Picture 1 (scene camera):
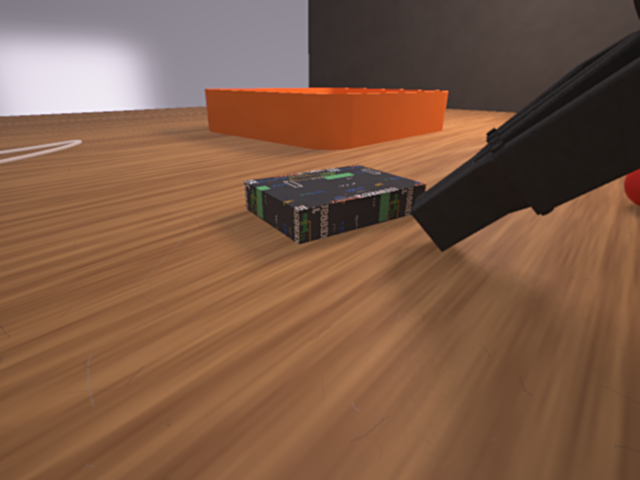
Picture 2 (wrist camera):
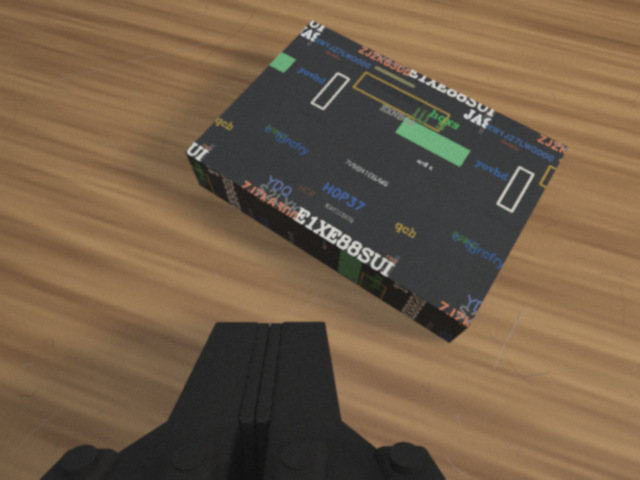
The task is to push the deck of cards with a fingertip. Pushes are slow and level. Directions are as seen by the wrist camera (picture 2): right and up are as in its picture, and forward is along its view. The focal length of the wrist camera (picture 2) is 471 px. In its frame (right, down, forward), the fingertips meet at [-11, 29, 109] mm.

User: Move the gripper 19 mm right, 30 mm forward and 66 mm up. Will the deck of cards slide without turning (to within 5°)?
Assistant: No

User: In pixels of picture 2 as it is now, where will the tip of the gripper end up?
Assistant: [345, 113]

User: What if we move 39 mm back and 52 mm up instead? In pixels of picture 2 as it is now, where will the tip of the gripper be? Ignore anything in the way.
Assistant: [244, 83]
